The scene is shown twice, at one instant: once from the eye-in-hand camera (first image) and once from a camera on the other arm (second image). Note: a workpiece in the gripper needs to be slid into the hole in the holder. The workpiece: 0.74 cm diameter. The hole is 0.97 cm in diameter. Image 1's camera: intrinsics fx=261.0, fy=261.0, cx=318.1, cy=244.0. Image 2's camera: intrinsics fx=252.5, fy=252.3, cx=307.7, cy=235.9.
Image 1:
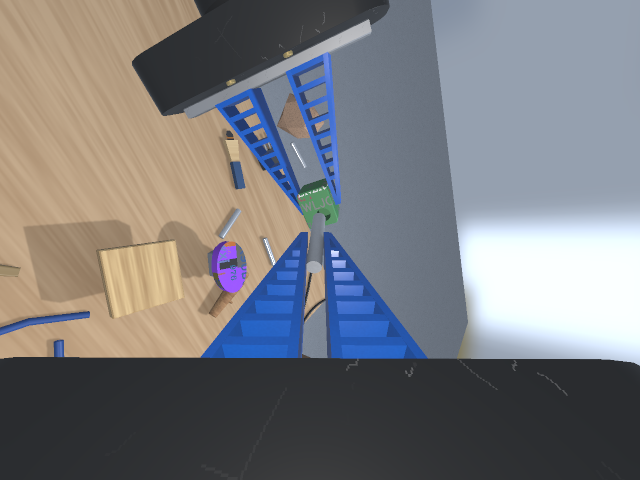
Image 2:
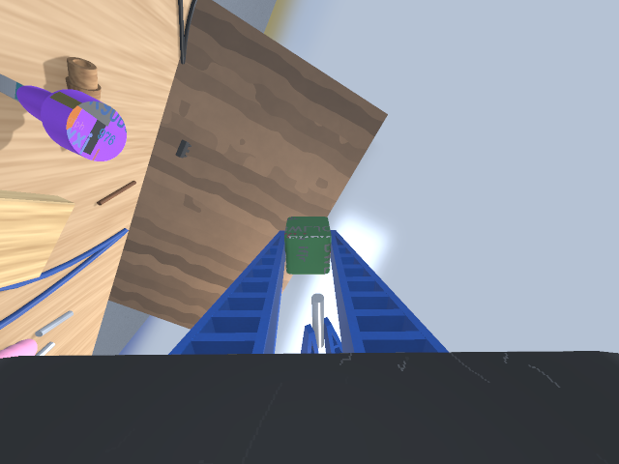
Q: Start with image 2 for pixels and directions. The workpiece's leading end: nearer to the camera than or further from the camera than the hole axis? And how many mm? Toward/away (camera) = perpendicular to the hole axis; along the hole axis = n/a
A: Nearer, 7.3 mm

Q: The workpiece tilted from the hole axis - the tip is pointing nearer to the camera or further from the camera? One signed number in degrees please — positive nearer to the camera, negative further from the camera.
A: 7

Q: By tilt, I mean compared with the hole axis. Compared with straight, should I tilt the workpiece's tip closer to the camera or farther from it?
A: Farther from the camera.

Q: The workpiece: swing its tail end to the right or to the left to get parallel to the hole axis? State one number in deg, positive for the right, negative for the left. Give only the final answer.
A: -1

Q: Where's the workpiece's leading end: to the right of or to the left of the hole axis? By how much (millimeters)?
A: Right, 3.1 mm

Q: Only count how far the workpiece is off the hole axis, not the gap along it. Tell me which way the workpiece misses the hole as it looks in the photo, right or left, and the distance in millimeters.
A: Right, 3.1 millimeters
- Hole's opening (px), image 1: (323, 214)
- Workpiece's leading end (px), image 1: (319, 218)
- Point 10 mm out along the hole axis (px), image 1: (321, 220)
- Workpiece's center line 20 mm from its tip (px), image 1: (317, 237)
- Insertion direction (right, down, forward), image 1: [0.13, -0.49, 0.86]
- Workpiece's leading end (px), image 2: (317, 297)
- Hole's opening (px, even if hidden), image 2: (312, 256)
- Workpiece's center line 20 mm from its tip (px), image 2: (318, 320)
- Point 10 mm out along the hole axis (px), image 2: (312, 270)
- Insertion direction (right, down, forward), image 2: [-0.01, -0.90, -0.44]
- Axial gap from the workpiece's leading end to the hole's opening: 23.7 mm
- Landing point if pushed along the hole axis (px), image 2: (318, 262)
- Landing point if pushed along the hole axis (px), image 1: (323, 203)

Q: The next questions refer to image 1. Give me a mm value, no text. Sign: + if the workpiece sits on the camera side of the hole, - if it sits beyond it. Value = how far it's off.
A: 7.7

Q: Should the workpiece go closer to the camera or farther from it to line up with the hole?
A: Farther
